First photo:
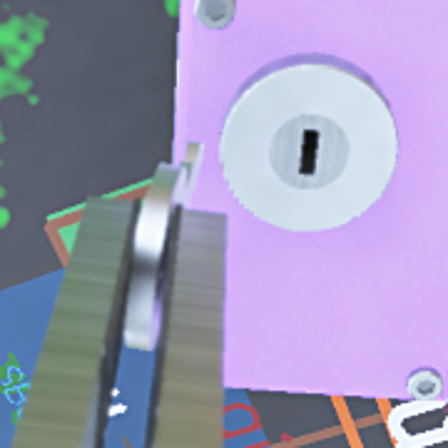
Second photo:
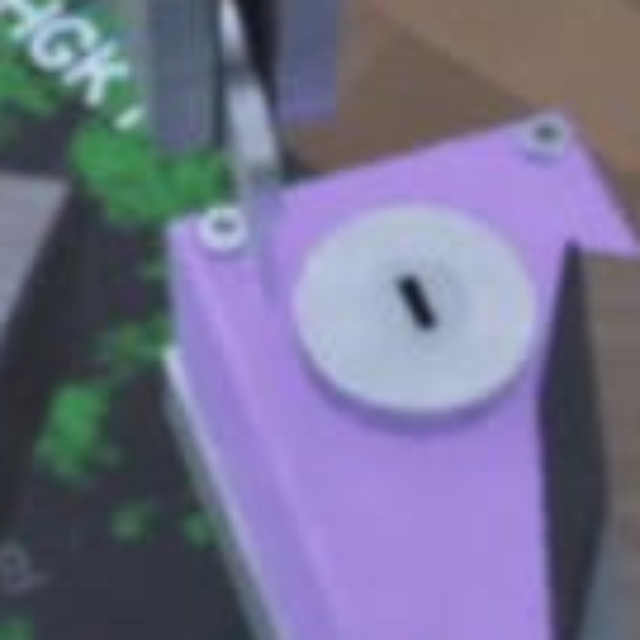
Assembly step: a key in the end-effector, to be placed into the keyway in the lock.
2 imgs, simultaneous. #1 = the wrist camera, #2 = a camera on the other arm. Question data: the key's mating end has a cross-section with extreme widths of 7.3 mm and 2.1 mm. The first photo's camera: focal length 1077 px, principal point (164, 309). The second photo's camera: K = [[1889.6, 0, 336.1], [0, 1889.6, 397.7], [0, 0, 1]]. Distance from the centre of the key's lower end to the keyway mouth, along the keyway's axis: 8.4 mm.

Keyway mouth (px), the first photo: (309, 152)
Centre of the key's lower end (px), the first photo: (196, 149)
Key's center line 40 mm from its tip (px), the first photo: (151, 270)
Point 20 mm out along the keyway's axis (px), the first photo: (316, 201)
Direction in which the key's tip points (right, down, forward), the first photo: [0.17, -0.51, 0.84]
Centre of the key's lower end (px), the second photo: (265, 290)
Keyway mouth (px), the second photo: (417, 303)
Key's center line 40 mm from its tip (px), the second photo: (232, 84)
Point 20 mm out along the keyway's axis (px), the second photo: (431, 204)
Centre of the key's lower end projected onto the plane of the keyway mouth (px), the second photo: (264, 329)
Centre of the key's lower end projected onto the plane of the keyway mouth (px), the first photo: (198, 130)
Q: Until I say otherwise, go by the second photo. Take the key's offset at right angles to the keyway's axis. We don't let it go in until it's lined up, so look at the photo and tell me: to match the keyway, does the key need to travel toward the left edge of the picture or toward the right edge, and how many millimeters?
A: Toward the right edge, 18 mm
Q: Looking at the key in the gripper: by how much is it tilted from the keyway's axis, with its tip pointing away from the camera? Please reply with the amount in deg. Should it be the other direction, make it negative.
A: 4
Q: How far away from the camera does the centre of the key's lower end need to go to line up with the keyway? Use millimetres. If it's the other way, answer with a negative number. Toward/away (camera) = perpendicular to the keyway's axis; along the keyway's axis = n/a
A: 6
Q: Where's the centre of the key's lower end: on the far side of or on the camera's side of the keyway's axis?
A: Camera's side
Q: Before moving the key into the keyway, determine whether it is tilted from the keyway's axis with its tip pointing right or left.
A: Right
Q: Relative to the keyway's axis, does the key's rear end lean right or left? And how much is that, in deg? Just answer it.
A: Left, 5°
